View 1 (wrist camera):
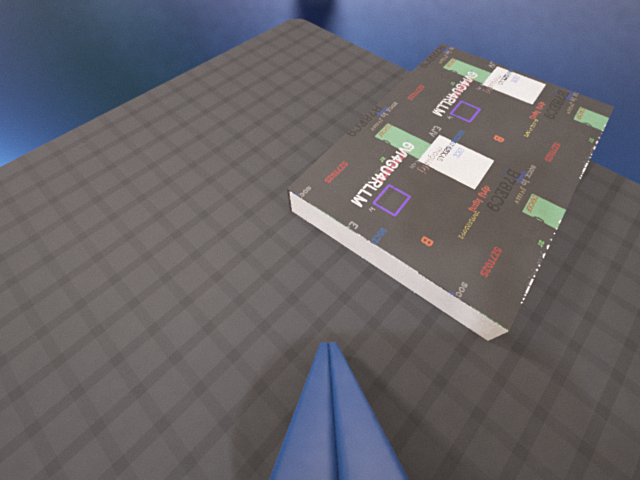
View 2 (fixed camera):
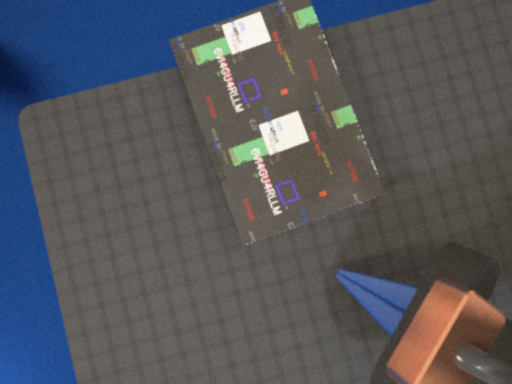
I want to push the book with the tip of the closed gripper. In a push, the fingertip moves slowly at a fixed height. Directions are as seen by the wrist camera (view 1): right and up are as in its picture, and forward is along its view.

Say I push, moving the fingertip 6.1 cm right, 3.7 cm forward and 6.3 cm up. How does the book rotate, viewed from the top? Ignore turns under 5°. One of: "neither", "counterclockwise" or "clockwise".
neither
